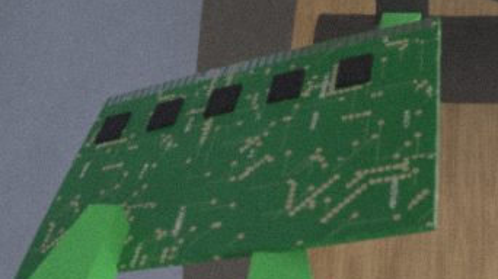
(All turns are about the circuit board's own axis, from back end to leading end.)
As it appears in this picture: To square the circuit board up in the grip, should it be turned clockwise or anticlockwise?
clockwise
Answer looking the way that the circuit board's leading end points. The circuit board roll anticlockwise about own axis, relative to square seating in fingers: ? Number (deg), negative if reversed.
+17
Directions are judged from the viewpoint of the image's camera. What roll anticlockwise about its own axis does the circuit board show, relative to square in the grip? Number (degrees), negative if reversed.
+17
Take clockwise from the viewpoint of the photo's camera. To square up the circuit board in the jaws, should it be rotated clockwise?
yes
